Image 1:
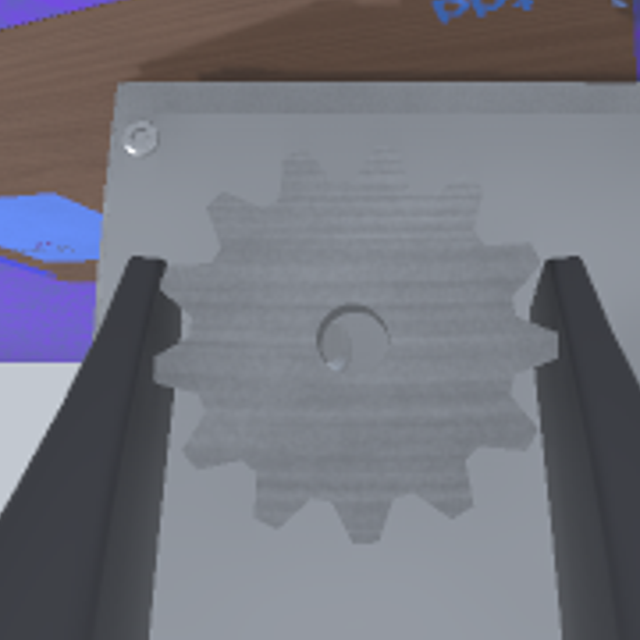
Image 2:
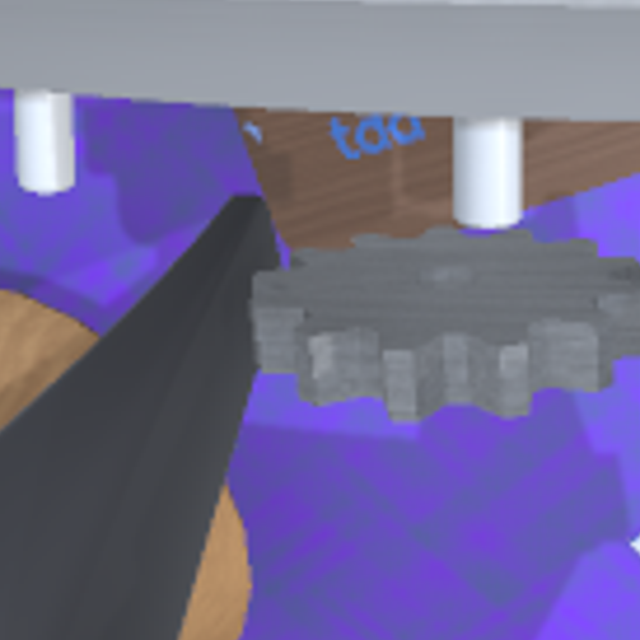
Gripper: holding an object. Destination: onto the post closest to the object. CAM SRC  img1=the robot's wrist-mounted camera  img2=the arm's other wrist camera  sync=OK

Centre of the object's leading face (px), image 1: (355, 345)
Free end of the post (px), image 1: (319, 340)
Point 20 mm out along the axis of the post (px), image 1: (312, 323)
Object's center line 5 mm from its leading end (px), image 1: (353, 341)
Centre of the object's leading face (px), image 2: (447, 278)
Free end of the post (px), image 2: (487, 222)
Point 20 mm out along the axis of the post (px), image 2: (489, 371)
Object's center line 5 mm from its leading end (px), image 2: (449, 315)
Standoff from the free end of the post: 7.1 mm
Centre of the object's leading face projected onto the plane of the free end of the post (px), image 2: (446, 223)
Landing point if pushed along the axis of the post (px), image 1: (355, 349)
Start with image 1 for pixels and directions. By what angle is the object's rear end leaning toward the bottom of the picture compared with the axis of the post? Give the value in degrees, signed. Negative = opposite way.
0
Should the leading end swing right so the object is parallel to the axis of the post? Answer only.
No
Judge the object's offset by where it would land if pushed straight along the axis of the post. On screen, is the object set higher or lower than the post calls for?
lower
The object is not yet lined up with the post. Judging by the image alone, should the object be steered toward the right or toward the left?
Toward the left
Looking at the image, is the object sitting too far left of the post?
No
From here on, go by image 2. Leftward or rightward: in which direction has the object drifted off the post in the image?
Leftward
